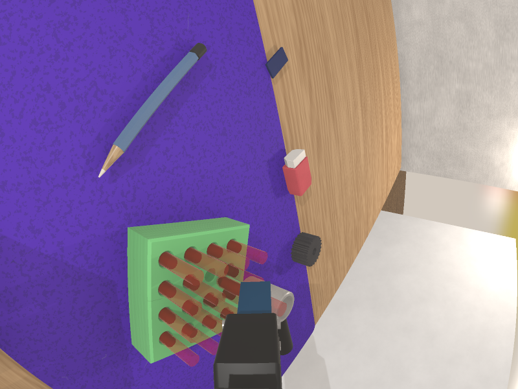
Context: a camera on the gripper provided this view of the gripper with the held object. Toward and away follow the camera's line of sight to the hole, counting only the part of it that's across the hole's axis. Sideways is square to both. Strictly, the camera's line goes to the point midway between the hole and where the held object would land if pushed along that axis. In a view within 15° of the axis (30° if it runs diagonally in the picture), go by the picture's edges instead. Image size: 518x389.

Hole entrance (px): (210, 275)
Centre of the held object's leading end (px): (218, 279)
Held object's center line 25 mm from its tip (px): (246, 293)
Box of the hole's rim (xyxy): [205, 269, 215, 282]
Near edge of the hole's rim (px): (206, 273)
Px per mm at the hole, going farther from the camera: 0.9
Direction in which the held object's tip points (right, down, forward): [-0.78, -0.17, 0.60]
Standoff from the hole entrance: 7.5 mm
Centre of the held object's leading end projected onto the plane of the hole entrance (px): (210, 275)
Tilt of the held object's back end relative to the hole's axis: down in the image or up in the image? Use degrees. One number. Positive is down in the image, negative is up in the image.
0
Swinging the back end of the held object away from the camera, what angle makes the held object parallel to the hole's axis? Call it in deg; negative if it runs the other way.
0
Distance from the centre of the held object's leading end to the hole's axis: 0.1 mm
